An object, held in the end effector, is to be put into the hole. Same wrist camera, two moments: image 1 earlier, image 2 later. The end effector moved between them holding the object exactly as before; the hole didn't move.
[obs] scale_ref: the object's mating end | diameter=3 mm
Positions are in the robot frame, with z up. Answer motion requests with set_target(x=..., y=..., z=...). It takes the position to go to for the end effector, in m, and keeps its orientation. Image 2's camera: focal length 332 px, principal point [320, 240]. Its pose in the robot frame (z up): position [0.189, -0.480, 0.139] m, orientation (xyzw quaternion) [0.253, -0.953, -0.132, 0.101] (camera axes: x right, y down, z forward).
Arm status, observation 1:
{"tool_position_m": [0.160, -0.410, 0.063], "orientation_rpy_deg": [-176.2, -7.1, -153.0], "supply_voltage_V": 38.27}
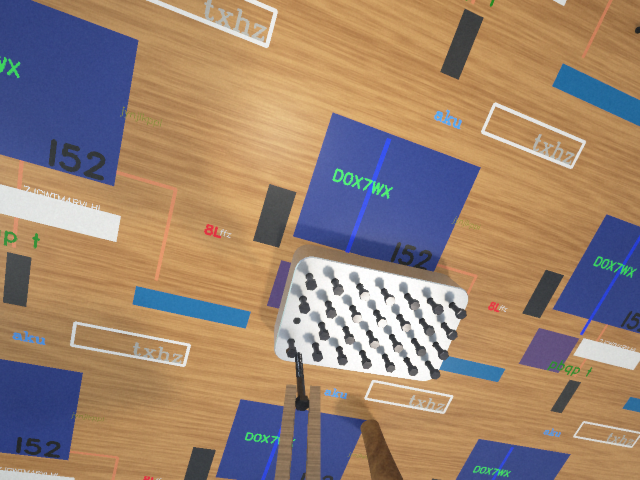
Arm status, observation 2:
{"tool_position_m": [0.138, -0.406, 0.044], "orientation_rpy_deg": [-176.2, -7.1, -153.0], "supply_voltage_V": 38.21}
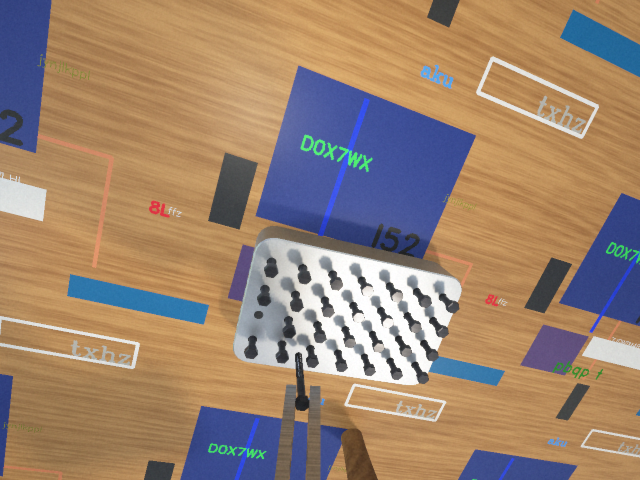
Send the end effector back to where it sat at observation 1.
set_target(x=0.160, y=-0.410, z=0.063)

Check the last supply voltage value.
38.21 V
